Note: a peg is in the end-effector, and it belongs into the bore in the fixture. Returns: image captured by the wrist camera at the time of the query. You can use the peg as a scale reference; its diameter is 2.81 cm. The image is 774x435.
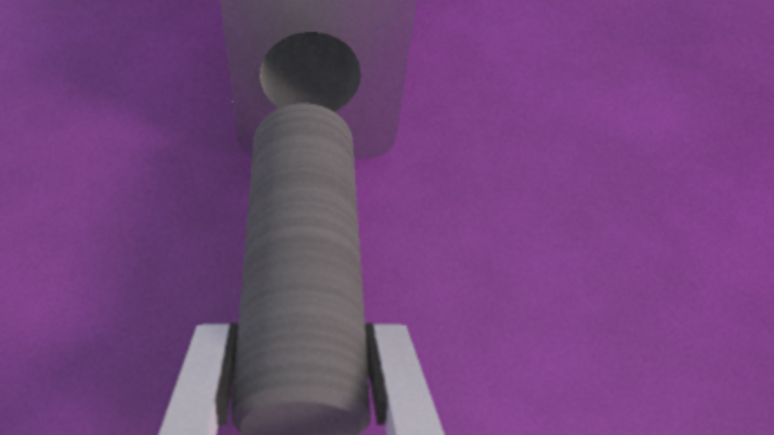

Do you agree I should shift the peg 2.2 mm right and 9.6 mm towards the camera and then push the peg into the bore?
No. Swing the peg's back end 3 deg away from the camera, pivoting on its leading end. Then make that move, and guide it straight in.
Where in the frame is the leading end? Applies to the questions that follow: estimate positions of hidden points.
(303, 140)
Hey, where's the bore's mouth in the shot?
(310, 77)
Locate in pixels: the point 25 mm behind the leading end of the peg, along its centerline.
(302, 203)
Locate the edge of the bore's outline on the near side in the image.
(310, 31)
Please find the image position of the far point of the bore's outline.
(310, 117)
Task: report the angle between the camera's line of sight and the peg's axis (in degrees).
39 deg
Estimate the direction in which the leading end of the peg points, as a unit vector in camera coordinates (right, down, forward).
[0.01, -0.80, 0.60]
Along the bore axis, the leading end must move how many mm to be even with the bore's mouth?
15.5 mm
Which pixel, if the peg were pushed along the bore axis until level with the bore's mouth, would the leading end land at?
(303, 104)
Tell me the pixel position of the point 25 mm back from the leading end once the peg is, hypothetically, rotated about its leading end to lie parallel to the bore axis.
(303, 207)
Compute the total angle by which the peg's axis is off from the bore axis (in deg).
3 deg
